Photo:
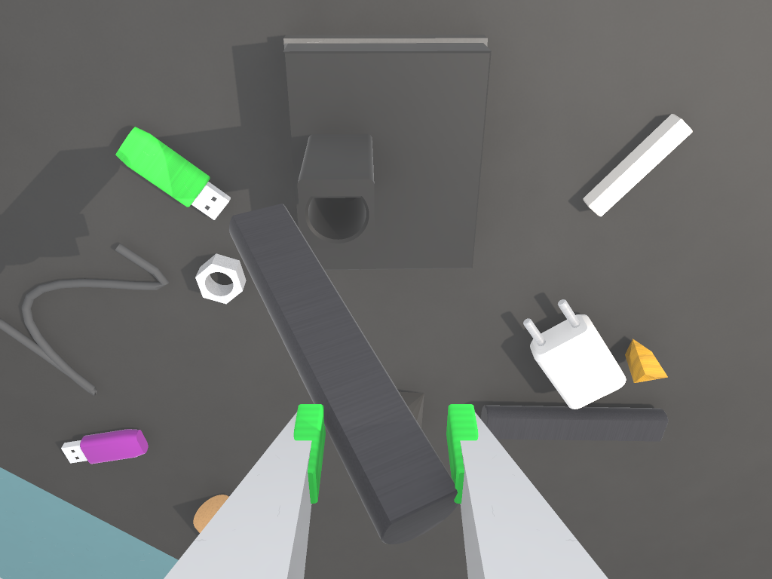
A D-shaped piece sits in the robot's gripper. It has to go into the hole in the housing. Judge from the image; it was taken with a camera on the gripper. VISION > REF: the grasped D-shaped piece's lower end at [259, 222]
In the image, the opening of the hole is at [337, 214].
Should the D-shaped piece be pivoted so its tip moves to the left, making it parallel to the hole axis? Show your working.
Tip at [259, 222]
50 mm back along its center line: [324, 341]
If it were straight, that would be at [227, 315]
The difference has a component of 100.8 px to the right
At about 4.26 px/mm, that's 100.8 / 4.26 = 23.7 mm
Its tail end leans asin(23.7 / 50) = 28° that way, so its tip points to the left
So: No
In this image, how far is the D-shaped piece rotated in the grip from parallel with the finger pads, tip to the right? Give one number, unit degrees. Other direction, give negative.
-27
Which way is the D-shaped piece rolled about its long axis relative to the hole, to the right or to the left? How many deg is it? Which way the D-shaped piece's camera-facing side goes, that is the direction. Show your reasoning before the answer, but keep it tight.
Across its tip, its midline runs from [229, 230] to [288, 215]
Matched to the hole, that would run from [229, 229] to [288, 215]
So it's rolled about 0°
So: 0 degrees
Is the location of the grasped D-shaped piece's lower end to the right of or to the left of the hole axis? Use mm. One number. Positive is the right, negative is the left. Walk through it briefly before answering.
Tip at [259, 222], hole at [337, 214]
Gap along the axis ≈ 16.6 mm
Pushed straight in, it lands at [266, 200]
Its miss has a component of 72.0 px to the left
Scale that way ≈ 3.14 px/mm
Offset = 72.0 / 3.14 = 22.9 mm
So: -22.9
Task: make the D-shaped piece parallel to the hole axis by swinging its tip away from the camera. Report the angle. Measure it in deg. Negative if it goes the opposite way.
9
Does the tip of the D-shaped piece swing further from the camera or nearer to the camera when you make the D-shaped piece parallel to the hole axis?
Further
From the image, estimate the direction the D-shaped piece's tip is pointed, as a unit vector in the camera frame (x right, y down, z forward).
[-0.45, -0.66, 0.60]
